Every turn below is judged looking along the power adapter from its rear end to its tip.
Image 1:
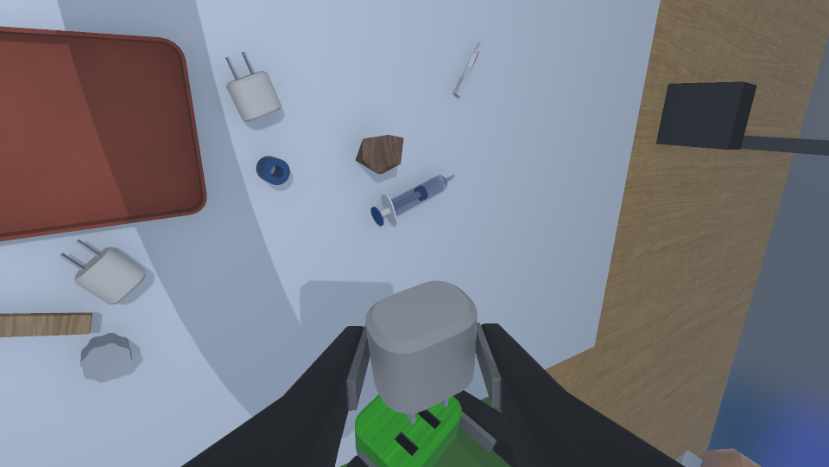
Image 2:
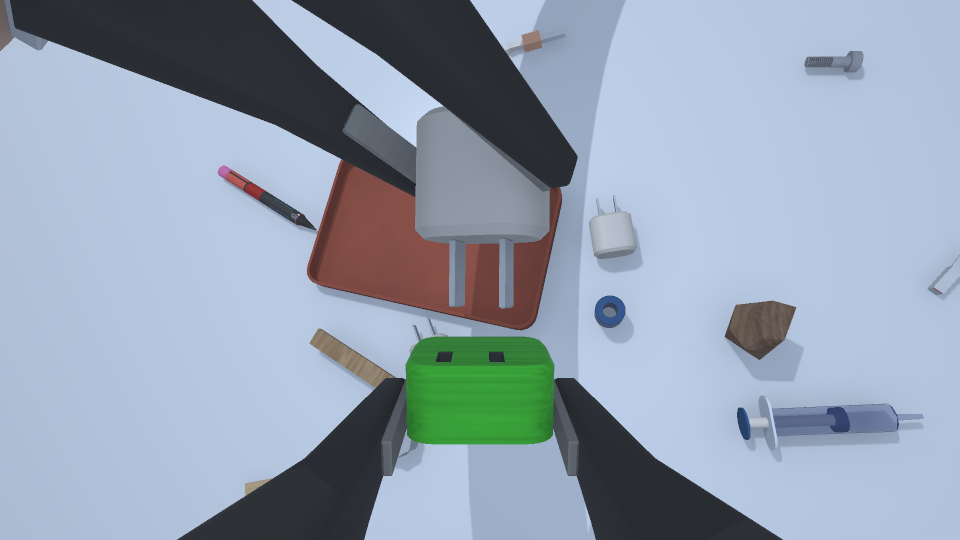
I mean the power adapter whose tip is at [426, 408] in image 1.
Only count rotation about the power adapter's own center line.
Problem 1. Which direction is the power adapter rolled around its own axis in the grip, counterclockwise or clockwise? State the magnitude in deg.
27.7° counterclockwise
